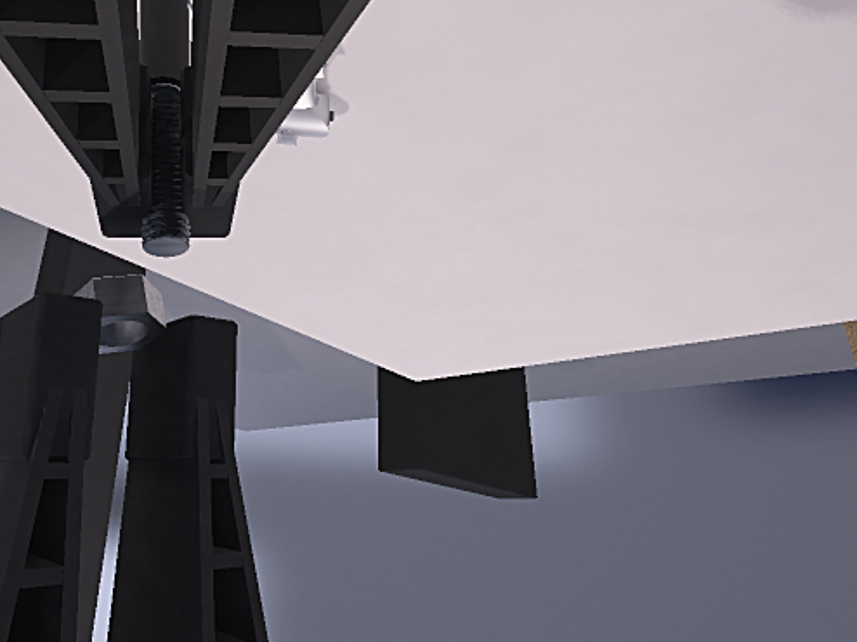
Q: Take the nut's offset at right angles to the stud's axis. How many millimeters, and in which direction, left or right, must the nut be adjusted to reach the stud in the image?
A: 8.0 mm, right

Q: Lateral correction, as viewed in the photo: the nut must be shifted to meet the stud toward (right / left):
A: Right

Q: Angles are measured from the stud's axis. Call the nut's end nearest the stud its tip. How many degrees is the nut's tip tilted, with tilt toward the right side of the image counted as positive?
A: -9°

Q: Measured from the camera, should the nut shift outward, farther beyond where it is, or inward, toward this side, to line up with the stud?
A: Inward

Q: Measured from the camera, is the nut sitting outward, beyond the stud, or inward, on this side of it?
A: Outward

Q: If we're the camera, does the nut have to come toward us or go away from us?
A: toward us

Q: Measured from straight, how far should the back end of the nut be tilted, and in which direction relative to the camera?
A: 7°, away from the camera
